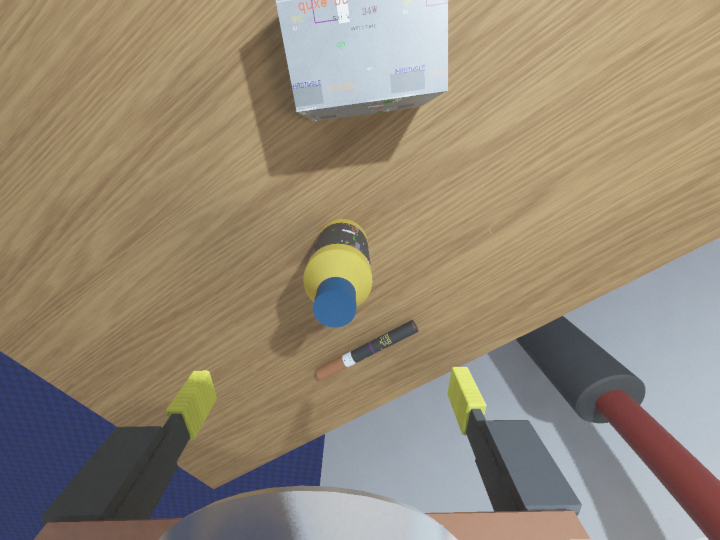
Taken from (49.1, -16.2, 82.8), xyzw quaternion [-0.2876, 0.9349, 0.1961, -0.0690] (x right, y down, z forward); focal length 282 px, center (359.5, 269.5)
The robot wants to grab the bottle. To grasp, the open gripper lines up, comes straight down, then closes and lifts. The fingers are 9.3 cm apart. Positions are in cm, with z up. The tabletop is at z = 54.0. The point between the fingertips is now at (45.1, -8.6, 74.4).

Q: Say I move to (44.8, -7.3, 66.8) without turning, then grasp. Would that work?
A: Yes.

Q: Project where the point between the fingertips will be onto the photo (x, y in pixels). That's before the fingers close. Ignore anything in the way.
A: (334, 307)

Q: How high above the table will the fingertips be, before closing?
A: 12.8 cm
